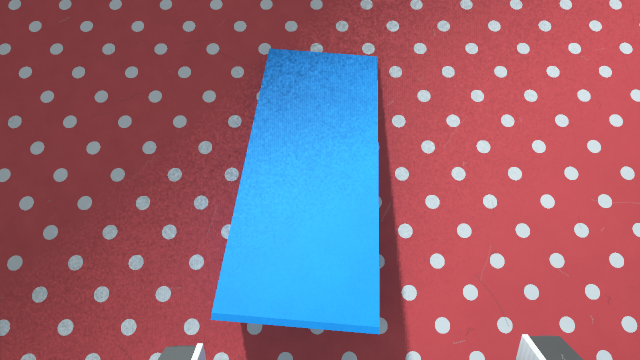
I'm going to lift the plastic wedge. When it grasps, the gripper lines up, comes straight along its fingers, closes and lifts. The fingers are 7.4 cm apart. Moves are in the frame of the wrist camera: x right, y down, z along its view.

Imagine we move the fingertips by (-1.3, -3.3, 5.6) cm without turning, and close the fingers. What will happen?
It's held firmly, and lifts cleanly.

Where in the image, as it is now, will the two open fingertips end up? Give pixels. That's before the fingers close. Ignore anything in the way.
(218, 201) and (404, 197)

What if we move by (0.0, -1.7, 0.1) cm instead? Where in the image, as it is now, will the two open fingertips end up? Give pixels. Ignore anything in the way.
(206, 283) and (516, 275)

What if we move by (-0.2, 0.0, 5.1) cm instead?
(244, 287) and (437, 282)

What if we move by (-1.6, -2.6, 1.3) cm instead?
(163, 237) and (432, 230)

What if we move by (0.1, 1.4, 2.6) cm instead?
(236, 359) and (474, 352)

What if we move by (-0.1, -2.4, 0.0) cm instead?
(201, 252) and (513, 245)

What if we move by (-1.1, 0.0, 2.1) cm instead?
(190, 319) and (439, 312)
